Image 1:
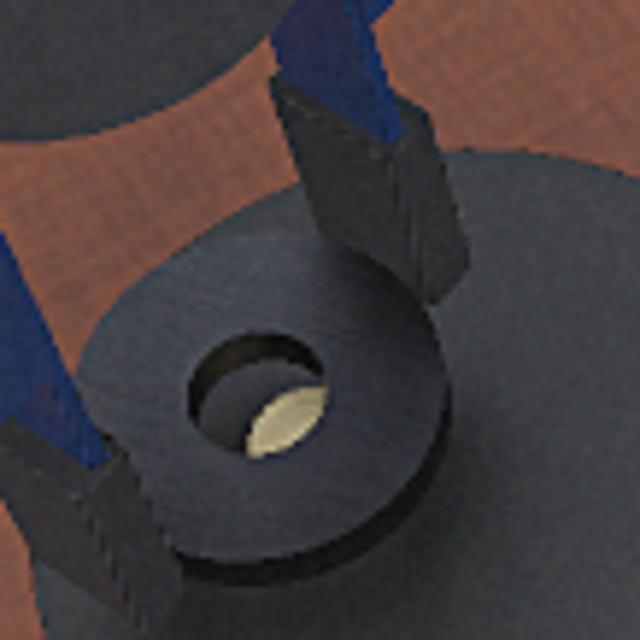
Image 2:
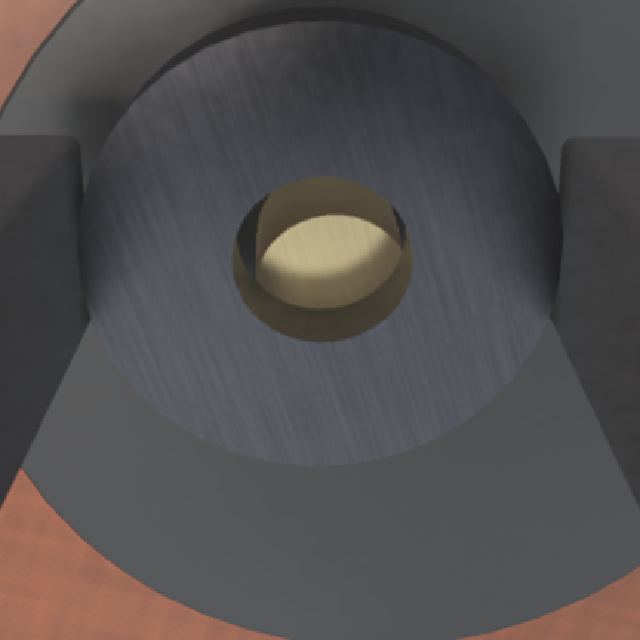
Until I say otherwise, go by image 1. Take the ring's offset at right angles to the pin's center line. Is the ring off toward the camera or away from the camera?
away from the camera

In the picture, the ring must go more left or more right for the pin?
More right

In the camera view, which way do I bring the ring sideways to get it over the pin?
To the right

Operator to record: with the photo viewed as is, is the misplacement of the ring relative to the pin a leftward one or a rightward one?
Leftward
